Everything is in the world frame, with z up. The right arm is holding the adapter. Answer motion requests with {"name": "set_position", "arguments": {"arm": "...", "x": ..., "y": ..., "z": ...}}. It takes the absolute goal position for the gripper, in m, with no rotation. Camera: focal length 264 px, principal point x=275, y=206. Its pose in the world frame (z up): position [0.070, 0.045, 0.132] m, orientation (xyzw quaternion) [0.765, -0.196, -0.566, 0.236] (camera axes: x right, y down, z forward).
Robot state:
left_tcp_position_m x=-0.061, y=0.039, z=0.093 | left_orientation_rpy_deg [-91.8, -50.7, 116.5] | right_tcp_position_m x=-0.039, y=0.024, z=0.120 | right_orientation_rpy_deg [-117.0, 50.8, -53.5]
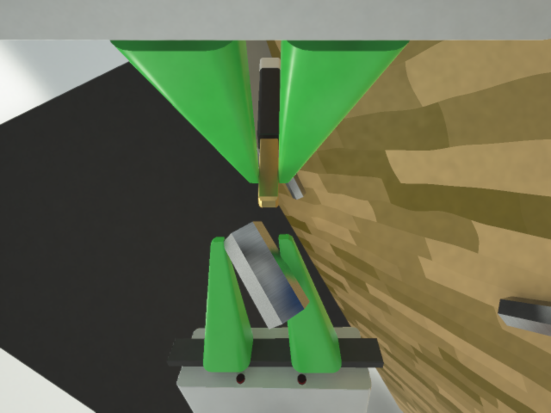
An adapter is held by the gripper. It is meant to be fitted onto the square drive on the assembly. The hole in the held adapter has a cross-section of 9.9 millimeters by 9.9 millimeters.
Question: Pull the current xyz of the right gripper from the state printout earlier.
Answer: x=-0.039, y=0.024, z=0.120
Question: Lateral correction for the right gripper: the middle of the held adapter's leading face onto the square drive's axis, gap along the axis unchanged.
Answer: {"name": "set_position", "arguments": {"arm": "right", "x": -0.039, "y": 0.016, "z": 0.111}}
